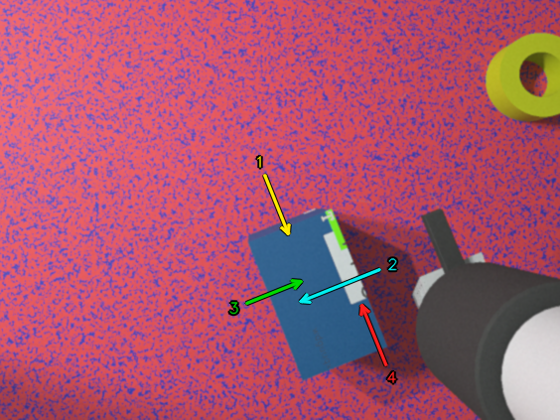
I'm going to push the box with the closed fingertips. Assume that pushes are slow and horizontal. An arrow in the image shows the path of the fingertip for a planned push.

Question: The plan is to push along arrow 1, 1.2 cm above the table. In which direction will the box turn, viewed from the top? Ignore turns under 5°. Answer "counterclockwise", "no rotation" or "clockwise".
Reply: no rotation
